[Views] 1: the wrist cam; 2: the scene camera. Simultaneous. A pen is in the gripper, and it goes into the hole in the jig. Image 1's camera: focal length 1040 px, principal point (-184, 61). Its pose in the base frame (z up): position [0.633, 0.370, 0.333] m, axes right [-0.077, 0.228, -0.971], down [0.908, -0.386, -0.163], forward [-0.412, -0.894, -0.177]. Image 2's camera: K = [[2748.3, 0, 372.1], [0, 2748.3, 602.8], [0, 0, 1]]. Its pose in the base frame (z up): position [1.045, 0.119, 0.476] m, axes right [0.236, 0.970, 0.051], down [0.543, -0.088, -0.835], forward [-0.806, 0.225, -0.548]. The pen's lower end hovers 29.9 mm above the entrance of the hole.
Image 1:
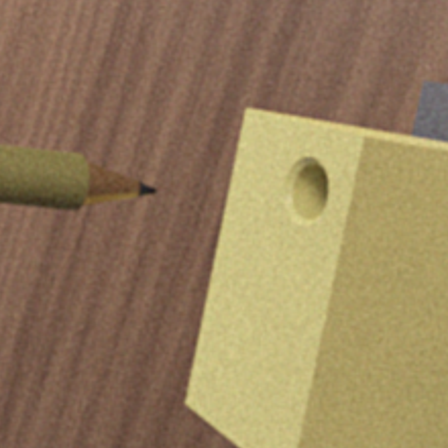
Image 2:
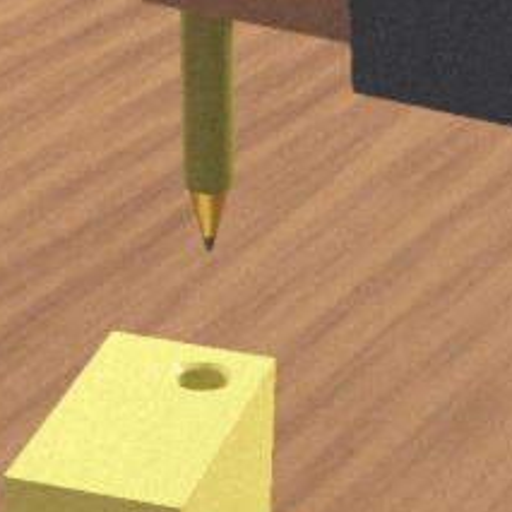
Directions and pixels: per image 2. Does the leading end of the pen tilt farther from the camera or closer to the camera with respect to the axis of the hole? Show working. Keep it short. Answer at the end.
If it were straight, the pen would be seen about 64° from end-on
It's seen about 62° from end-on
Its rear end leans 64 - 62 = 2° closer to the camera, so its leading end points farther from the camera
Answer: Farther
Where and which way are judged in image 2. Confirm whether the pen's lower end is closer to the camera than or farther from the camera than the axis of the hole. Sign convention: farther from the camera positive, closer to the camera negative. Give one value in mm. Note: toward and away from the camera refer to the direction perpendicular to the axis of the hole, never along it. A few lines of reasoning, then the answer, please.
Image 2: leading end at (209, 250), hole at (201, 376)
Image 1: leading end at (155, 191), hole at (305, 190)
Let g be the gap along the axis, d the offset away from image 2's camera, and s the offset to the right in image 2
s ≈ 1.0 mm
In image 2 it looks 24.1 mm out along the axis: 0.88 g + 0.48 d = 24.1
In image 1 it looks 4.1 mm across the axis (down is positive): -0.98 d - 0.18 s = 4.1
Solving: g = 29.8 mm, d = -4.4 mm
Answer: -4.4
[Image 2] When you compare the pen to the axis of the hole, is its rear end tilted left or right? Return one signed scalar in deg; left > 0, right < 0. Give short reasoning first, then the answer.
Leading end at (209, 250)
30 mm back along its center line: (207, 106)
If it were straight, that would be at (212, 104)
The difference has a component of 4.5 px left
At about 5.38 px/mm, that's 4.5 / 5.38 = 0.8 mm
Its rear end leans asin(0.8 / 30) = 2° that way, so its leading end points right
Answer: 2
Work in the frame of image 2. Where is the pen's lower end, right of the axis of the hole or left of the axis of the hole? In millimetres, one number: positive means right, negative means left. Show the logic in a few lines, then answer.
Leading end at (209, 250), hole at (201, 376)
Gap along the axis ≈ 29.9 mm
Pushed straight in, it lands at (206, 386)
Its miss has a component of 4.8 px right
Scale that way ≈ 5.03 px/mm
Offset = 4.8 / 5.03 = 1.0 mm
Answer: 1.0
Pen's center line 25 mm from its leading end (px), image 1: (17, 175)
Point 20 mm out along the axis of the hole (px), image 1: (204, 174)
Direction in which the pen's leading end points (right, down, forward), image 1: [0.98, 0.12, 0.16]
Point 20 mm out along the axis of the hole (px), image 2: (203, 286)
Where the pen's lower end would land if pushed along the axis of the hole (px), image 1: (308, 214)
